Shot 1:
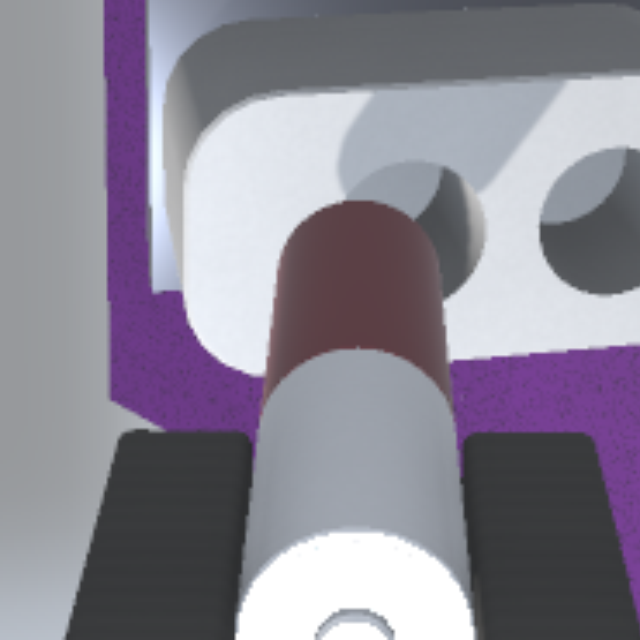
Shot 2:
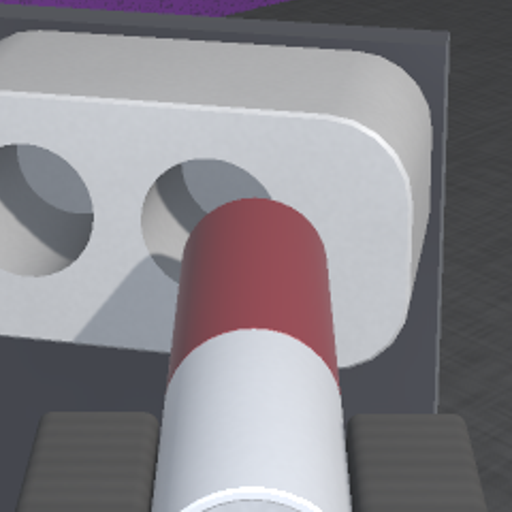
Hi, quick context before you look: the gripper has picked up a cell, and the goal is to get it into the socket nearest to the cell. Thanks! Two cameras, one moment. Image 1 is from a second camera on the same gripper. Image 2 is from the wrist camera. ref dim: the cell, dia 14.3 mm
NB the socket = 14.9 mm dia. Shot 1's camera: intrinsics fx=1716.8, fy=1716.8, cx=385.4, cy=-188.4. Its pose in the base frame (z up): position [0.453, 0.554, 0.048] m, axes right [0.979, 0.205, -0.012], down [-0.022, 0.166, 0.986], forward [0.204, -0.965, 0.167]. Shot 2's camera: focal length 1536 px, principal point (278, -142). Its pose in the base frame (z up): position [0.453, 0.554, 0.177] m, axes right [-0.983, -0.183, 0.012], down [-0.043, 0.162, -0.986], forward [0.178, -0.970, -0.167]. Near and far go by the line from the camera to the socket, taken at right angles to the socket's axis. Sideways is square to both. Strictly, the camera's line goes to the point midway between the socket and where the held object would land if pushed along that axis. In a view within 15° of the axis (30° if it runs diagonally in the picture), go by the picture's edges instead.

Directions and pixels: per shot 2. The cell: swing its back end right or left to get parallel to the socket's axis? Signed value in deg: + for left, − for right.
10.1
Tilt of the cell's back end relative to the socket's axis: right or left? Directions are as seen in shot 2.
right
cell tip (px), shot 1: (358, 275)
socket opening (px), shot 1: (409, 237)
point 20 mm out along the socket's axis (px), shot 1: (462, 336)
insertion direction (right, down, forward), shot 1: [-0.20, -0.17, 0.96]
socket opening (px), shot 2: (210, 226)
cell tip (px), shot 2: (254, 265)
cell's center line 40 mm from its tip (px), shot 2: (251, 502)
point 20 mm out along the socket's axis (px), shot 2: (160, 313)
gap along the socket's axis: 7.7 mm
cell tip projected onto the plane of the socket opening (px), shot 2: (269, 234)
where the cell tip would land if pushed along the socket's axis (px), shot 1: (342, 239)
